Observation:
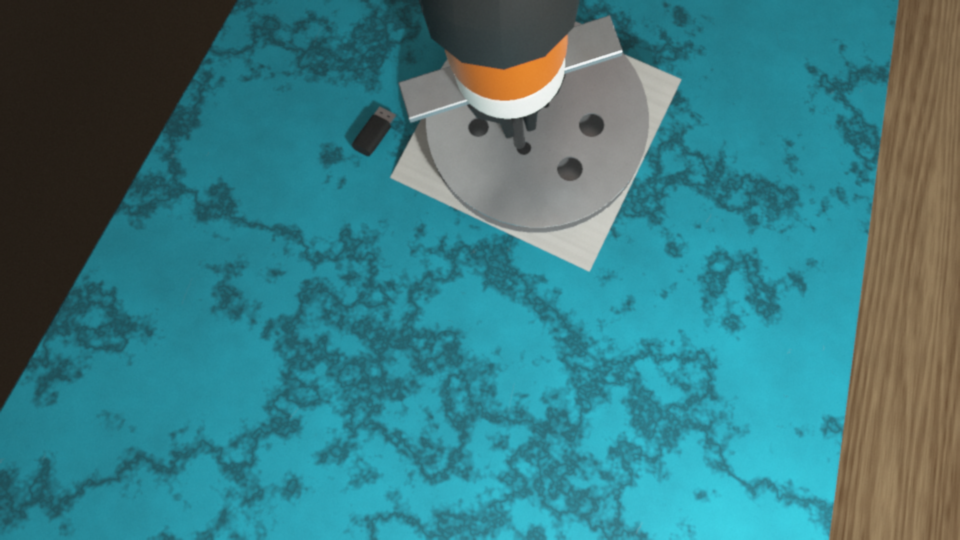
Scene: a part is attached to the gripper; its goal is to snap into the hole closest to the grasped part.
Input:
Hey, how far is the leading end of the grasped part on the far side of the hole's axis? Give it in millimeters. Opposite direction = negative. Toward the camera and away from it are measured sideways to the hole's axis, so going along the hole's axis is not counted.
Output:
-0.9
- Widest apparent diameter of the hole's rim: 15 px
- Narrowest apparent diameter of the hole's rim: 14 px
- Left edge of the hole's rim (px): (516, 147)
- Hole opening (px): (523, 147)
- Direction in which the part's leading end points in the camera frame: [0.08, 0.16, 0.98]
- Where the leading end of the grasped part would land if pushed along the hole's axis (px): (519, 148)
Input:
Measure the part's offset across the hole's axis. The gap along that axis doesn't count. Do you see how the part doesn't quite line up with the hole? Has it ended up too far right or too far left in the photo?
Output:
It's ended up too far left.
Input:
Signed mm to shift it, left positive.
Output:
-3.0 mm
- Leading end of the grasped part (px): (519, 143)
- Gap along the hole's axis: 11.7 mm
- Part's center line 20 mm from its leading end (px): (518, 133)
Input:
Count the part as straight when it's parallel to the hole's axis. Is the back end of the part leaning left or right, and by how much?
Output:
Left, 2°
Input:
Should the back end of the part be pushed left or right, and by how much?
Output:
Right, 2°
